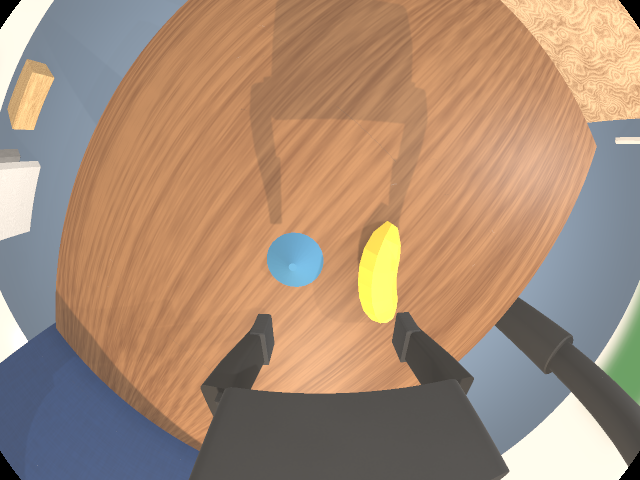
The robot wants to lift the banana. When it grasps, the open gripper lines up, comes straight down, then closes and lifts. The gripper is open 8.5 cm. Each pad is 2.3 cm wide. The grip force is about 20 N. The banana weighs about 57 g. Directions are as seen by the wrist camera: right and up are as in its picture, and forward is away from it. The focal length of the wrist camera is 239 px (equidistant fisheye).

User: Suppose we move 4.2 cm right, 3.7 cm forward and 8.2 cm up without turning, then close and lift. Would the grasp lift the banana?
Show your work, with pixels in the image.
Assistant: Open fingertips: (331, 216) and (428, 218)
Their height above the table: 1.4 cm
Way in: clear.
The fingers overlap it by 0.4 cm from their tips.
They meet a corner or a slope.
That's too steep for friction to hold.
Answer: No.

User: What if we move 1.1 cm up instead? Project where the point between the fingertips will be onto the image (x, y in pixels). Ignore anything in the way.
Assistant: (334, 316)

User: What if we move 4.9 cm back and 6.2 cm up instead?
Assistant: (342, 241)
